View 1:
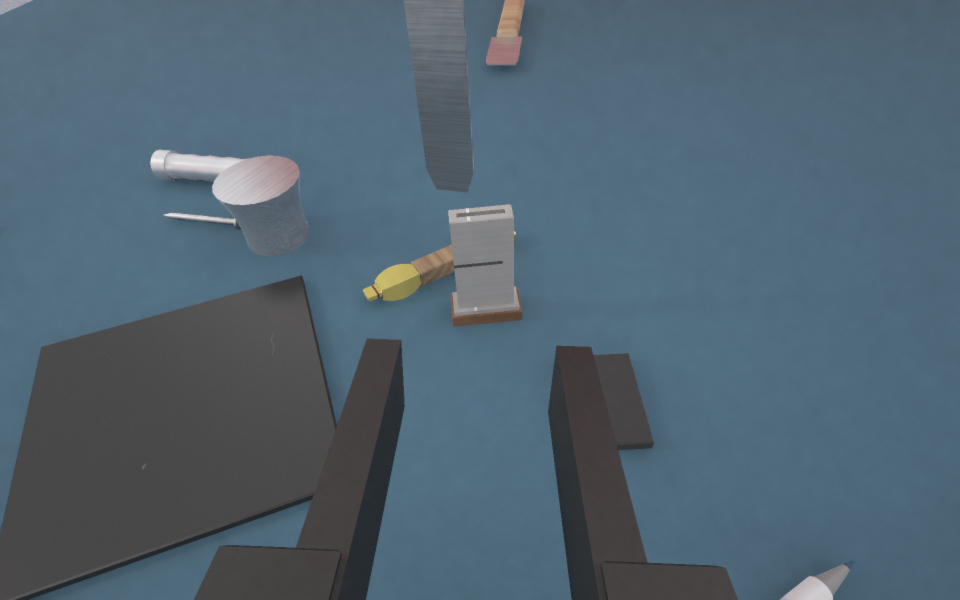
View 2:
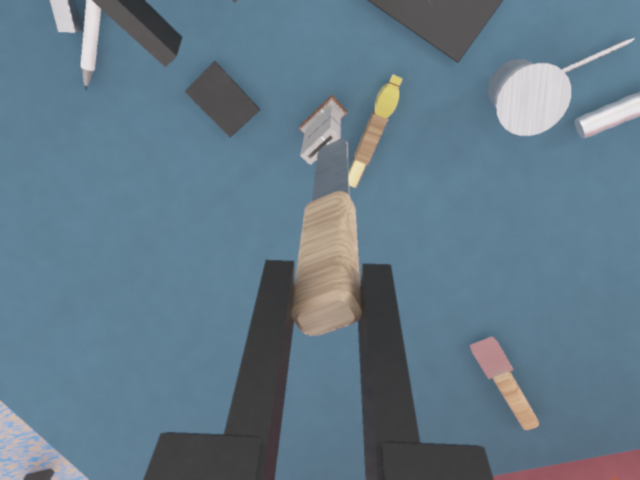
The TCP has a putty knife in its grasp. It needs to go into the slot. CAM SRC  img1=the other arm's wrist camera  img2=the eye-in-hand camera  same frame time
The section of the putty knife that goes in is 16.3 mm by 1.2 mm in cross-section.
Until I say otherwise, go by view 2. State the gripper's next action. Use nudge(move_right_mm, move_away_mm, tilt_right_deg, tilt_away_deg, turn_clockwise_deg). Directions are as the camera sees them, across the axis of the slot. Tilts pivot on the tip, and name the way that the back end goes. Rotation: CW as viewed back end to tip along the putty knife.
nudge(-6.4, 6.8, 0, 0, -19)

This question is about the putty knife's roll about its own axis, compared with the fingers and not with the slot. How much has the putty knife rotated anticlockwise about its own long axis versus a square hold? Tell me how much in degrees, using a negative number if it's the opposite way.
27
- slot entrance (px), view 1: [480, 213]
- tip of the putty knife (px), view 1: [452, 190]
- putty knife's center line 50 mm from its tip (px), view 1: [437, 39]
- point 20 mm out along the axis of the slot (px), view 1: [477, 164]
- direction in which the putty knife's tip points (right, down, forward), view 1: [0.06, 0.67, 0.74]
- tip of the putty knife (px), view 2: [332, 142]
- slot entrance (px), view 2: [320, 147]
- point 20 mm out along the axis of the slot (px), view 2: [318, 161]
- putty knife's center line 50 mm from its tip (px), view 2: [330, 183]
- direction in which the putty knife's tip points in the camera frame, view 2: [0.03, -0.53, 0.85]
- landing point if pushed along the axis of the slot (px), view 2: [332, 135]
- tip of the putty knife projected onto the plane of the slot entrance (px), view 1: [454, 215]

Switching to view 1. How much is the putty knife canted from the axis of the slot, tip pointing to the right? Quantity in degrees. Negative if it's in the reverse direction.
0

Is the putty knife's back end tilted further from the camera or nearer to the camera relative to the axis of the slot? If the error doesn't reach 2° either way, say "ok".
ok
